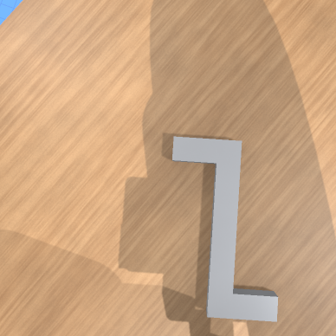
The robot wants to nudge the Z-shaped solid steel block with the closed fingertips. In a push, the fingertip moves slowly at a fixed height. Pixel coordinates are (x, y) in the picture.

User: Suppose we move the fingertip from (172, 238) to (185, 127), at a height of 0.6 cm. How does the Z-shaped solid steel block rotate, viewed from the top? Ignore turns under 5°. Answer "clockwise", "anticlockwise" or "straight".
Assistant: clockwise
